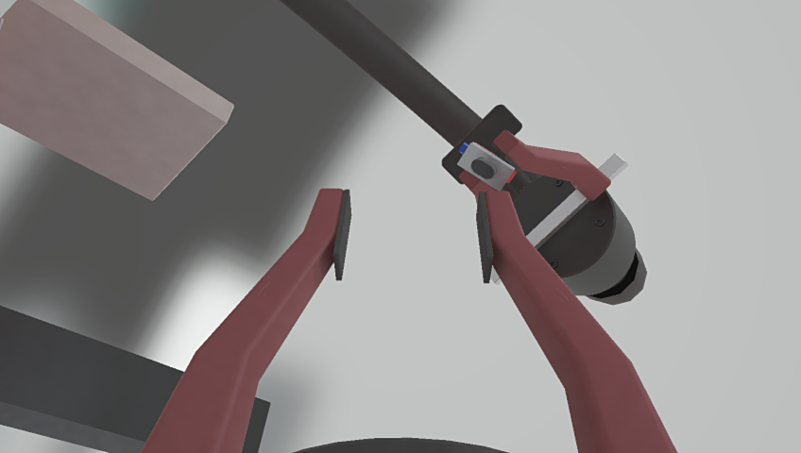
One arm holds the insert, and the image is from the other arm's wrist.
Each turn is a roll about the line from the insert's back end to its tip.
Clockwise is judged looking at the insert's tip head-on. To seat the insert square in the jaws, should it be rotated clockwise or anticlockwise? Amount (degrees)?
clockwise, 12°
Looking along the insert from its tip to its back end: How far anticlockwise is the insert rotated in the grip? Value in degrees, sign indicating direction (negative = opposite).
12
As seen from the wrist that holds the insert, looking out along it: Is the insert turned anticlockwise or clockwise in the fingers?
clockwise
